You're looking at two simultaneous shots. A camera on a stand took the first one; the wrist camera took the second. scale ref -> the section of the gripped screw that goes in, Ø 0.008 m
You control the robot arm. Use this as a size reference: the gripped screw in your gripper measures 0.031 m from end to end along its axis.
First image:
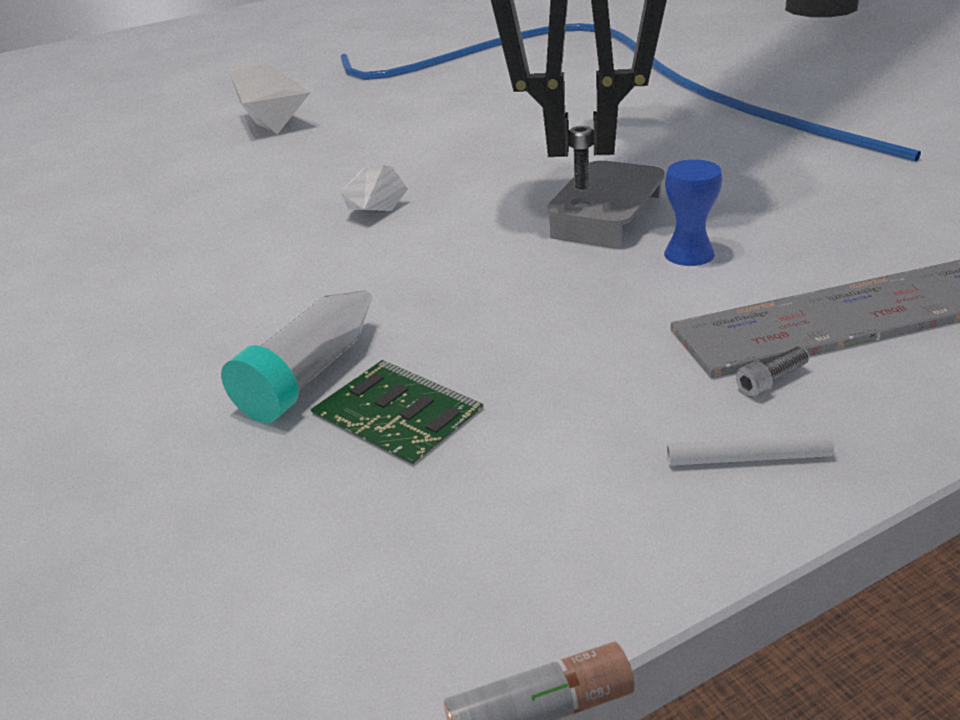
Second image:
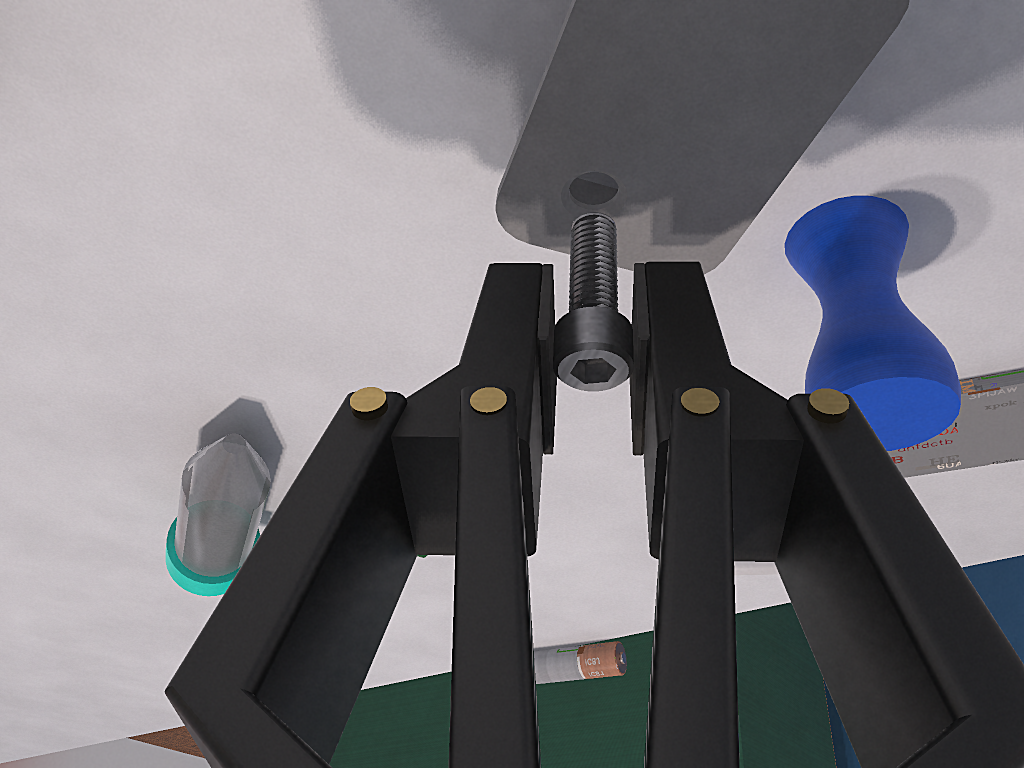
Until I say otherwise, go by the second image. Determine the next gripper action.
It's lined up and straight, so push it straight in.
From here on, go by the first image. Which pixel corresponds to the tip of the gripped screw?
[581, 187]
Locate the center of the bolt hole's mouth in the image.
[582, 202]
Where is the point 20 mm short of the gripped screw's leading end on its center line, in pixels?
[581, 150]
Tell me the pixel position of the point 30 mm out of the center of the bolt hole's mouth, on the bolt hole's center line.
[581, 147]
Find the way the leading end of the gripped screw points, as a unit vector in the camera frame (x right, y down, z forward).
[0.08, 0.82, 0.57]
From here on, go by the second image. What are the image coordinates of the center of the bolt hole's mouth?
[593, 196]
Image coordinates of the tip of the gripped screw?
[593, 227]
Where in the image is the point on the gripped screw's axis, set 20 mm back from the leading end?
[593, 316]
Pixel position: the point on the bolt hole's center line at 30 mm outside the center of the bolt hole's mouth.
[593, 326]
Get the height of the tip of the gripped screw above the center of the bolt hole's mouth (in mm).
8.2
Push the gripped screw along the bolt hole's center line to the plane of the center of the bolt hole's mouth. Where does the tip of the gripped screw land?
[593, 194]
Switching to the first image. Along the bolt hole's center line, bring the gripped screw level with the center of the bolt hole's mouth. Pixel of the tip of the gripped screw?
[582, 202]
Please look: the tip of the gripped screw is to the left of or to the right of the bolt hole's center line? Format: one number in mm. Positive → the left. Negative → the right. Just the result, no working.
0.0
